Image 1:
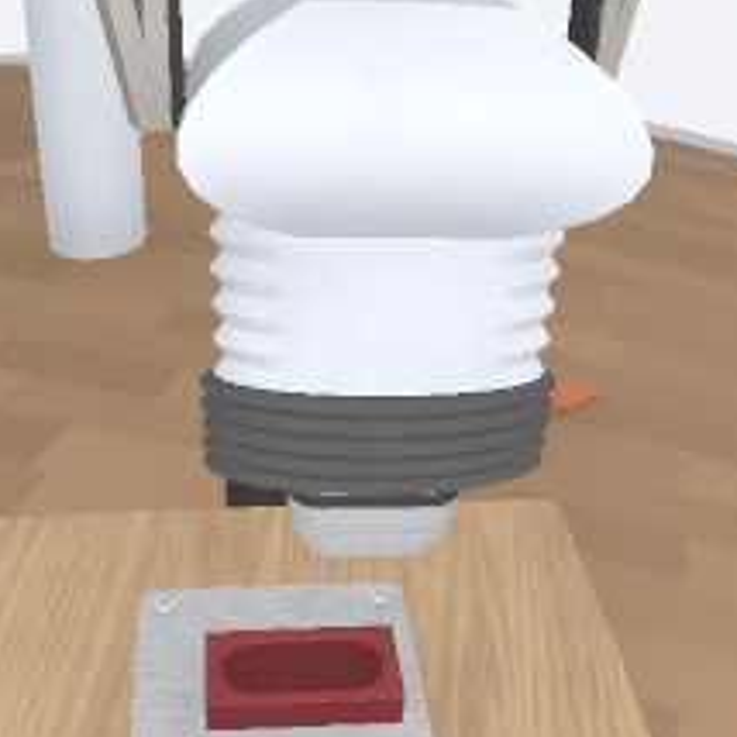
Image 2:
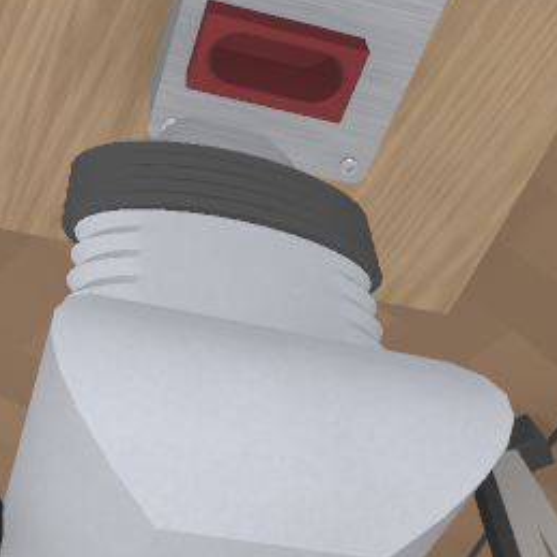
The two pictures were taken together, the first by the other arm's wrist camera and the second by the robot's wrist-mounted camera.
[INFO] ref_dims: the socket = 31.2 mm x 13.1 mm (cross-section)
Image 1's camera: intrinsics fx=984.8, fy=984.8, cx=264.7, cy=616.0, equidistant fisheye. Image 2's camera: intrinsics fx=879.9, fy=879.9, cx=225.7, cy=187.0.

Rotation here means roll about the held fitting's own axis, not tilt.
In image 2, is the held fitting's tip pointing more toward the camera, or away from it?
Away
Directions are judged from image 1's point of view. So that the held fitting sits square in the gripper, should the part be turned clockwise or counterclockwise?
Counterclockwise
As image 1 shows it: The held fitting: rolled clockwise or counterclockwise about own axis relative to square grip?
Clockwise
